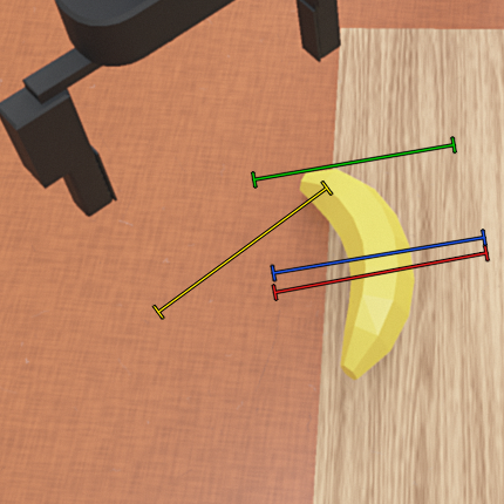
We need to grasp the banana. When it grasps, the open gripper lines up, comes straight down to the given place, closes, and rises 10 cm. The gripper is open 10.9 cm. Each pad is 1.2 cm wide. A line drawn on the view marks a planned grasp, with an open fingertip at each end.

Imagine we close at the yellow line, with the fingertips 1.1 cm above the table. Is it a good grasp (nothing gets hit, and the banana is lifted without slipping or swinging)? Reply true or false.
false
